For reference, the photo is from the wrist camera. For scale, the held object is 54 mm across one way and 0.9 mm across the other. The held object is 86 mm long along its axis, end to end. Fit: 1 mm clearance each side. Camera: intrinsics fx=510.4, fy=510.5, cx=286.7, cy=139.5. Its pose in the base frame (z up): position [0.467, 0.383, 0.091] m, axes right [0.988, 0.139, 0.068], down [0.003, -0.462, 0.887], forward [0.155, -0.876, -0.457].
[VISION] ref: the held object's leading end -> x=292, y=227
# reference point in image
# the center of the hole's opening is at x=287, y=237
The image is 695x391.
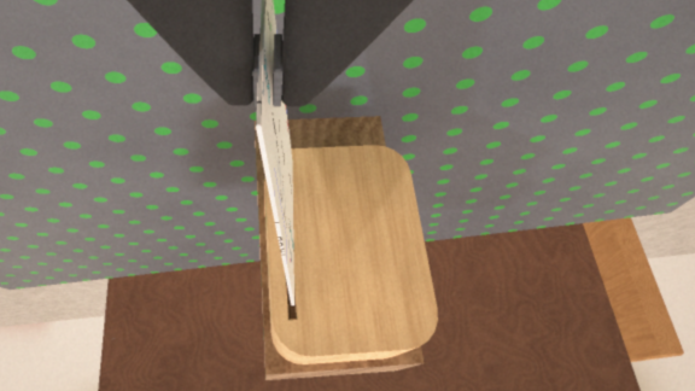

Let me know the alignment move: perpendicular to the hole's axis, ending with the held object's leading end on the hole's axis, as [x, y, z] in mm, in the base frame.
[-1.3, -0.1, 0.0]
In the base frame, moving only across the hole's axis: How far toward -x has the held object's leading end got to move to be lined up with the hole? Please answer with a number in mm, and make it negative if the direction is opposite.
1.3
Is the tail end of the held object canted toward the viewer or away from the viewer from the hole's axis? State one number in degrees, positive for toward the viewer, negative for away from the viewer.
-9.8
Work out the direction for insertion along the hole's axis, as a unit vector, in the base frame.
[0.10, -1.00, 0.00]
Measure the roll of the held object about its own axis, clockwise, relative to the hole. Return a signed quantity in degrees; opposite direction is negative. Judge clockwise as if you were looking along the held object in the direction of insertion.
3.5
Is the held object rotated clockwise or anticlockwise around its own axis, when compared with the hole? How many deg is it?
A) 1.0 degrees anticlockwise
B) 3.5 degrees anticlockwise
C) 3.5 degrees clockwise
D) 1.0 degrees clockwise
C
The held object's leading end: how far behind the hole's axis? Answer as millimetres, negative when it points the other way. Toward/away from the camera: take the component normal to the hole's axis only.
0.3
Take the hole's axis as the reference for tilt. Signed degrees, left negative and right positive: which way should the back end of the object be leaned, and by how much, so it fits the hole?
+8.3°
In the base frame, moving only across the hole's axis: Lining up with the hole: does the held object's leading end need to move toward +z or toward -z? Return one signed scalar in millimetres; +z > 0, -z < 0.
0.0
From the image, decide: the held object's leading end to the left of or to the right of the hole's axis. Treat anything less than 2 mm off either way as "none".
none
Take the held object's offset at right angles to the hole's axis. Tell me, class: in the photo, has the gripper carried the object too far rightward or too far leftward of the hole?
It has carried it too far rightward.
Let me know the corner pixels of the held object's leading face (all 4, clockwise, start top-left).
x=290, y=165, x=292, y=165, x=294, y=301, x=291, y=301
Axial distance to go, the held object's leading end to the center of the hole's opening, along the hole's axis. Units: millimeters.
11.8 mm
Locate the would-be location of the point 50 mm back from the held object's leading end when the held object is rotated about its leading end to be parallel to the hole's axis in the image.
x=301, y=165
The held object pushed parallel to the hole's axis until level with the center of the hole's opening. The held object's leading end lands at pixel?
x=290, y=237
